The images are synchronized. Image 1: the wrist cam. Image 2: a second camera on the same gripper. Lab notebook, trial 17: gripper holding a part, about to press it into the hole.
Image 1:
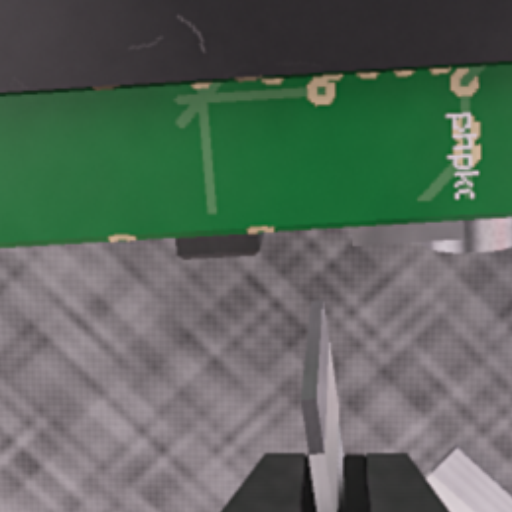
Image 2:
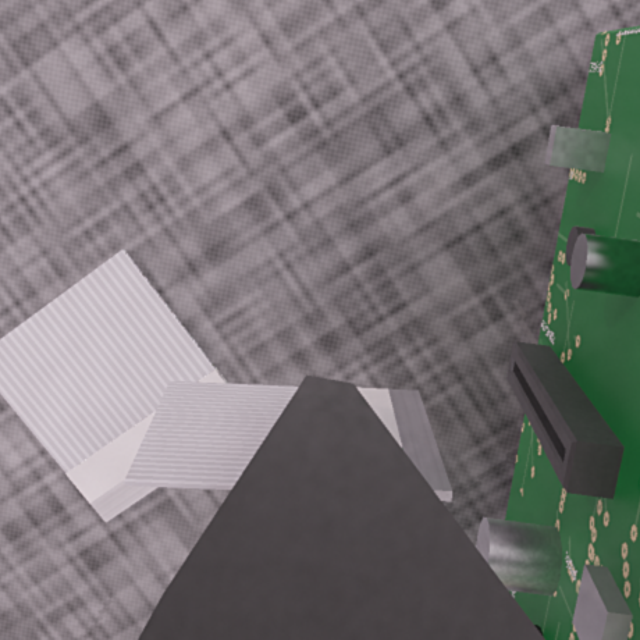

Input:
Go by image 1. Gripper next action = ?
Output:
Tilt the part's tail end 4 degrees left and 3 degrees away from the camera, pivoting on its leading end. Shift the part 5 mm left and 2 mm away from the camera. Then slide it straight in.

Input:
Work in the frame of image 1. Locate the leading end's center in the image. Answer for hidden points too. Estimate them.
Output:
(313, 343)

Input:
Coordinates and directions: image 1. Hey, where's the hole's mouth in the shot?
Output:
(238, 207)

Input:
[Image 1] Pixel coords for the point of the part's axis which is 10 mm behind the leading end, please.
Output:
(331, 461)

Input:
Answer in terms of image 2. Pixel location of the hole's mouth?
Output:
(533, 405)

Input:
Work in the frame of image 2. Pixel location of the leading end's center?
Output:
(432, 438)

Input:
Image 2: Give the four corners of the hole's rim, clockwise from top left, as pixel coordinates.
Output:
(512, 359), (564, 451), (561, 465), (510, 370)

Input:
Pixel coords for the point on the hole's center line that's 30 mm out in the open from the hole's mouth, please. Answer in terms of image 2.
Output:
(276, 370)

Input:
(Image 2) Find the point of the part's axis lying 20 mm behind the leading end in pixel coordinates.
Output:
(259, 430)

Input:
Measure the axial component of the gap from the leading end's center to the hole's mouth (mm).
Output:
11

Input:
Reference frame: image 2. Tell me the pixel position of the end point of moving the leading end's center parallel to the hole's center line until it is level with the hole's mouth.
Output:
(527, 451)

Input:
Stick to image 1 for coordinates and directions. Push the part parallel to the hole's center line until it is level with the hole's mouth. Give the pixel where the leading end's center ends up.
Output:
(303, 206)
